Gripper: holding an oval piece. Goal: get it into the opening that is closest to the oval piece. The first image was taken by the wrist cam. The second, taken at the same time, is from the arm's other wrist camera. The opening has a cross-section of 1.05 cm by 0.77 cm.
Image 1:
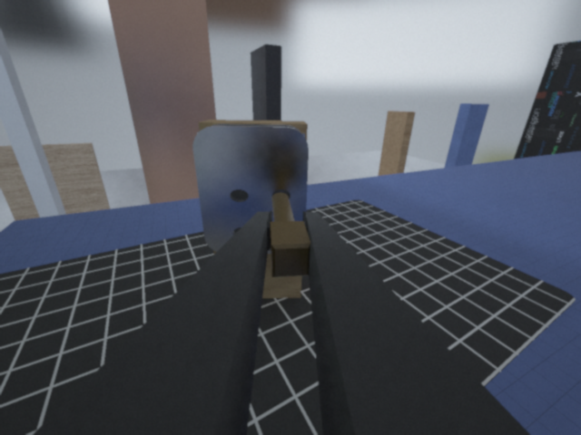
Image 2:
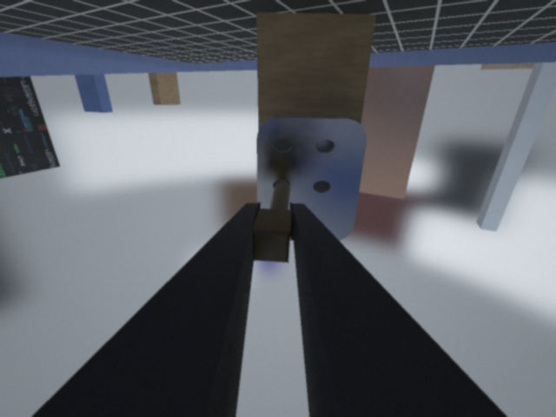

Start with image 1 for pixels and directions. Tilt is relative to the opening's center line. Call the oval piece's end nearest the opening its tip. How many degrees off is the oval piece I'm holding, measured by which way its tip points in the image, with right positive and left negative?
-4°

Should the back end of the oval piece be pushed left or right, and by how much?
Left, 4°

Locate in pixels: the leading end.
(280, 198)

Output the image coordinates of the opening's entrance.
(281, 195)

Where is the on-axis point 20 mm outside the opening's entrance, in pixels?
(281, 209)

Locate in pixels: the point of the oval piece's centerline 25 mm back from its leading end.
(283, 216)

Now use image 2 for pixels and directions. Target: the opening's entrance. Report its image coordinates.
(281, 185)

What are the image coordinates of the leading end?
(282, 187)

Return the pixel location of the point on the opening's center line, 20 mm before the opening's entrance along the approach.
(281, 198)

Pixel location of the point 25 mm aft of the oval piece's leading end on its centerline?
(279, 204)

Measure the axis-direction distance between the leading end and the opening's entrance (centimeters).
0.33

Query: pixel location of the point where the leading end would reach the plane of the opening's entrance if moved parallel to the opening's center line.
(282, 185)

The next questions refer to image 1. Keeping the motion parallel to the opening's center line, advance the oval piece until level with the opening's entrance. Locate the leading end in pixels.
(280, 196)
